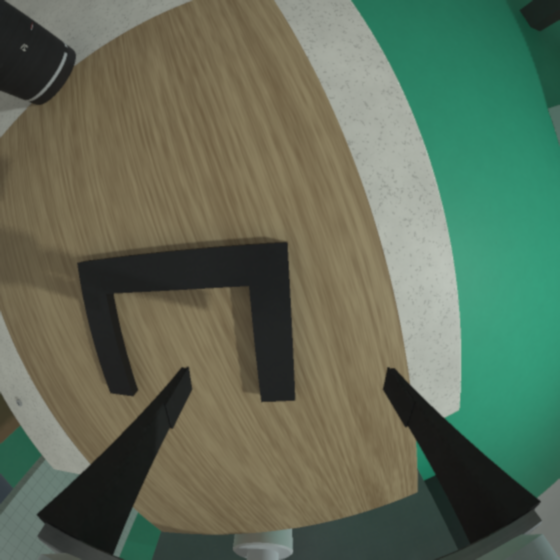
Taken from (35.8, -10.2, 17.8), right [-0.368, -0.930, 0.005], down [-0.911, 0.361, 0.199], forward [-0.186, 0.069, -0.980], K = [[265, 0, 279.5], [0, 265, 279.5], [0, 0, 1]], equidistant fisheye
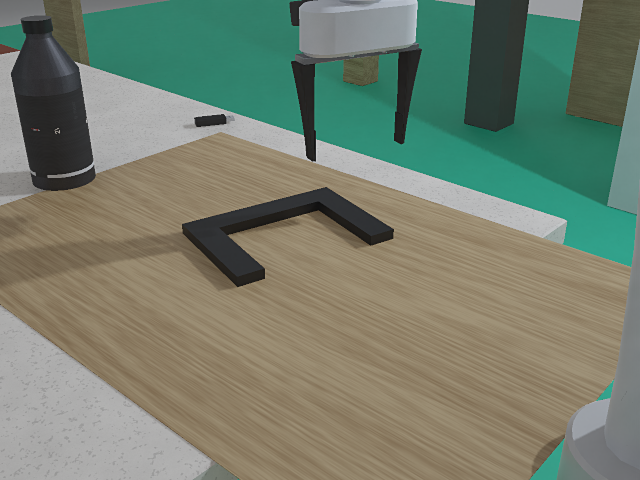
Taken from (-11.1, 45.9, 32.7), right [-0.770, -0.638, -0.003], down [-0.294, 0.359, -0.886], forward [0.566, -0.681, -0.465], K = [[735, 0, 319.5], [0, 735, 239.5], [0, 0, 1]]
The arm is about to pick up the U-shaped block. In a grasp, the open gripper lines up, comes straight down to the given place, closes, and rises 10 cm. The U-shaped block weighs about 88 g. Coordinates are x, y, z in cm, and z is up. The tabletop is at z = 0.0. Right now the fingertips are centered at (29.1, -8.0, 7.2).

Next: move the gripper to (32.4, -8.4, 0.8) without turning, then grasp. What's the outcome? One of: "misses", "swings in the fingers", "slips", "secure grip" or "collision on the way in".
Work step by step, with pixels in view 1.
Open fingertips: (203, 283) and (344, 285)
Their height above the table: 0.8 cm
Way in: a finger hits the U-shaped block at (202, 288).
Answer: collision on the way in

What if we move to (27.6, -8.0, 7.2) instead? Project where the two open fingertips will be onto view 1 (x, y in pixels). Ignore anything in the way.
(204, 401) and (388, 399)

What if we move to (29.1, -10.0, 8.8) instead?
(220, 386) and (434, 378)

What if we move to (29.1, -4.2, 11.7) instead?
(93, 447) and (326, 477)

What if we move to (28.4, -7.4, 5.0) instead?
(198, 370) and (364, 371)

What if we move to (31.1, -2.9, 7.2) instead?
(100, 365) and (272, 383)

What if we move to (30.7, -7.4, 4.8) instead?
(180, 334) and (352, 337)

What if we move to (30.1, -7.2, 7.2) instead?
(167, 364) and (365, 368)
